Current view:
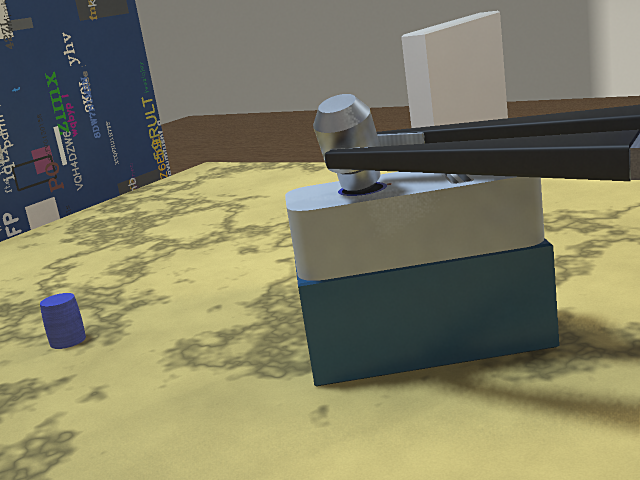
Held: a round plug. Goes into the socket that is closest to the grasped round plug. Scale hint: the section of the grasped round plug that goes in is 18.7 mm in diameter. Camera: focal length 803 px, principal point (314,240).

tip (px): (361,184)
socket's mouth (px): (362,188)
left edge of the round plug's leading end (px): (348,188)
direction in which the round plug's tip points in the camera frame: [0.29, 0.80, 0.53]
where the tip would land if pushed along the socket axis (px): (362,188)
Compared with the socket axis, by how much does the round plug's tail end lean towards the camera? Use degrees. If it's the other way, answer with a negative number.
15
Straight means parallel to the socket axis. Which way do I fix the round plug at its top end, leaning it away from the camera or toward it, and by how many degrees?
Away from the camera, 15°
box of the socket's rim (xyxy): [341, 183, 383, 194]
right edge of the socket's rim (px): (383,185)
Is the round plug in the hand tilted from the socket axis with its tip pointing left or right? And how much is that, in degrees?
right, 8 degrees
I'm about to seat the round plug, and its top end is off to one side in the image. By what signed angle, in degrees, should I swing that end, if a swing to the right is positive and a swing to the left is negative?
8°
